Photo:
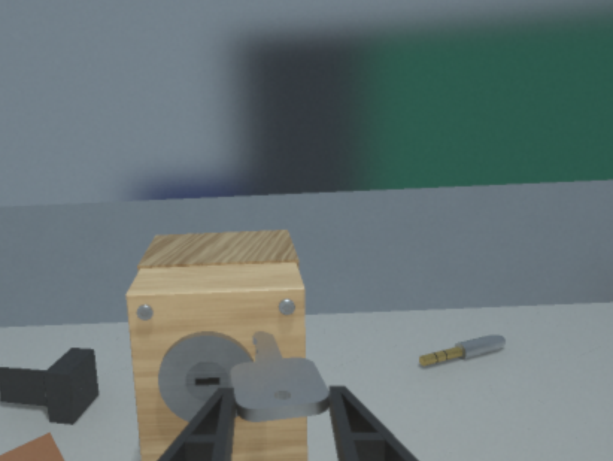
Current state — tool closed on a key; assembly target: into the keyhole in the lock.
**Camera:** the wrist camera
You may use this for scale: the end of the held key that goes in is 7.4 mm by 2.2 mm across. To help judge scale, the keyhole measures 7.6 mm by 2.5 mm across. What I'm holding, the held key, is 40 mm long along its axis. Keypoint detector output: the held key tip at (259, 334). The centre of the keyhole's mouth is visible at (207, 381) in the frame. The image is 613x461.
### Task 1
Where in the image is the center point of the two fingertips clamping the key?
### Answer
(281, 399)

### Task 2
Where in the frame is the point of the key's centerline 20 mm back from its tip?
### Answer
(270, 367)

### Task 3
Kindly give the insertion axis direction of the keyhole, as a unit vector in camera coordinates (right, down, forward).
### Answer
[0.01, -0.20, 0.98]

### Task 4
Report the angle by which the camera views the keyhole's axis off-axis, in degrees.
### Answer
30.0

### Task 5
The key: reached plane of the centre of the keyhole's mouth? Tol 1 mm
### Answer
yes

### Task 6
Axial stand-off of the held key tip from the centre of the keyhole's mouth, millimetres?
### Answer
0.3 mm

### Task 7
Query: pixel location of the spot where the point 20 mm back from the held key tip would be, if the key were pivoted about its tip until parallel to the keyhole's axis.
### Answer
(262, 368)

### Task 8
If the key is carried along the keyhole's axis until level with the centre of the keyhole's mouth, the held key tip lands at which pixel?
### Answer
(259, 334)

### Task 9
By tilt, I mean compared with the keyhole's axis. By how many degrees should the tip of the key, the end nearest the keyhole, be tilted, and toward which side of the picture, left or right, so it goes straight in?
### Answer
6.5° to the right

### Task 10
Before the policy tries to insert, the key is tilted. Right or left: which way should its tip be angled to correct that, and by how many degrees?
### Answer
Right, 6.5 degrees

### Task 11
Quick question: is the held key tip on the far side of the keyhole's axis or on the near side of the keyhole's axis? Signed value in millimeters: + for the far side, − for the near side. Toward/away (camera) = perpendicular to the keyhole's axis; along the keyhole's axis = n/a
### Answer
-15.6

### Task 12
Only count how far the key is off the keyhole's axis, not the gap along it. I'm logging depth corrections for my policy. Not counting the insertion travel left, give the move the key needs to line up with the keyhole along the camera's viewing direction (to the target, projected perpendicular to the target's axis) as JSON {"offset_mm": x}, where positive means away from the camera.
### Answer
{"offset_mm": 15.6}
